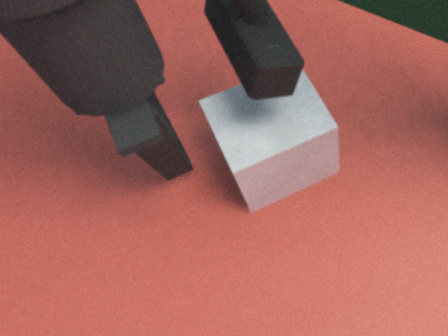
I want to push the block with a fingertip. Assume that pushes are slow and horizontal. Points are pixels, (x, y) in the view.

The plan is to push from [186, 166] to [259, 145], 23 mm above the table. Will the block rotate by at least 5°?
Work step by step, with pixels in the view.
In the view, it goes mostly right.
The center of mass is at [273, 139].
The push's line passes through the center of mass.
Pushing right, through the center of mass, slides it with almost no turn.
Answer: No.
